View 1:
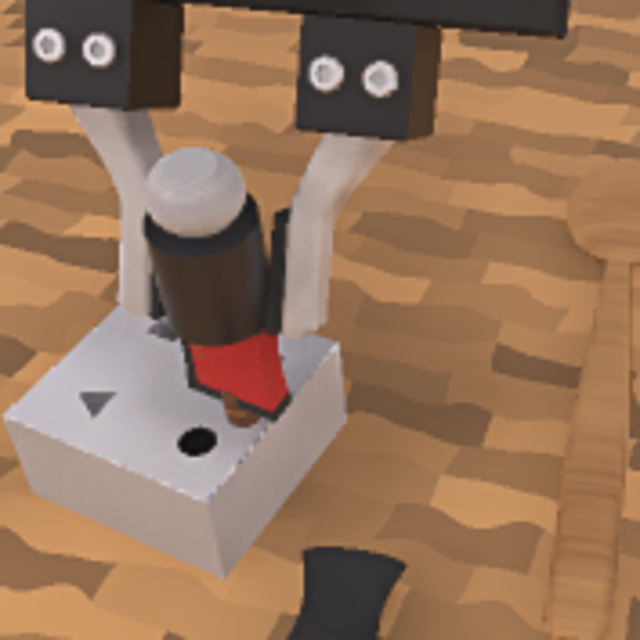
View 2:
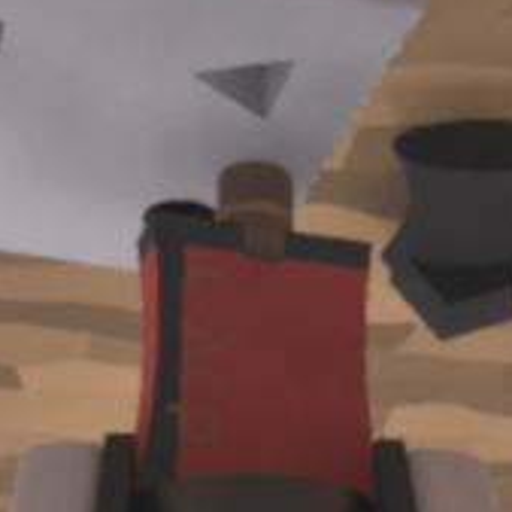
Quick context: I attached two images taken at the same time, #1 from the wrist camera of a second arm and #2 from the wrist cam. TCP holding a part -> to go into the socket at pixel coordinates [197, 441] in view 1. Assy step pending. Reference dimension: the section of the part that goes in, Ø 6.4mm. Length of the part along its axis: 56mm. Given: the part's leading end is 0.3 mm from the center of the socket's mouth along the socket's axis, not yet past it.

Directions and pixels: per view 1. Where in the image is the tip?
(244, 414)

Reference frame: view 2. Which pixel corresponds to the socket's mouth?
(182, 219)

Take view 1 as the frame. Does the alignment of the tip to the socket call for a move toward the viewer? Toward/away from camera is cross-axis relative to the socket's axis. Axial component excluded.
yes

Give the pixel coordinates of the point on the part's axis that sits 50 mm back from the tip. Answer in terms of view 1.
(196, 198)

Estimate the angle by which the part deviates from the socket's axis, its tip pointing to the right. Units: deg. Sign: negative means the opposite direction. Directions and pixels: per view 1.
1

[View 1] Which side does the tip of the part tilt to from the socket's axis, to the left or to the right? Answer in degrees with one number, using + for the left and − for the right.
-1

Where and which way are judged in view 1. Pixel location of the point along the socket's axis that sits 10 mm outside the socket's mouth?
(188, 402)

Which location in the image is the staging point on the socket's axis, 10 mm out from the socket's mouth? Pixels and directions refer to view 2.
(177, 324)

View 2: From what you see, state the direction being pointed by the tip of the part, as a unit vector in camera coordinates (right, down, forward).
[0.01, -0.83, 0.56]

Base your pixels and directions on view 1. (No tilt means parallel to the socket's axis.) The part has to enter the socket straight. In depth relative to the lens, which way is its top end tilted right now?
Toward the lens

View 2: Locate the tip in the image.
(254, 178)

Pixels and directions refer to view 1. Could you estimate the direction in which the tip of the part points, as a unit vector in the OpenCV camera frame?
[0.03, 0.68, 0.73]

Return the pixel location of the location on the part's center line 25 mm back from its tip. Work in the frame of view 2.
(253, 479)

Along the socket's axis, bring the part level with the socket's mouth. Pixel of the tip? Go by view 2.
(254, 175)

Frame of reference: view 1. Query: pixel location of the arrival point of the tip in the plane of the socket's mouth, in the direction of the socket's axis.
(244, 416)

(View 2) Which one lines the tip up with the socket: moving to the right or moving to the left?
left

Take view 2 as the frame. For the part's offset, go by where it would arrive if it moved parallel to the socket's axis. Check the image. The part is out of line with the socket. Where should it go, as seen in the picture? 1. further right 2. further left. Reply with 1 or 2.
2
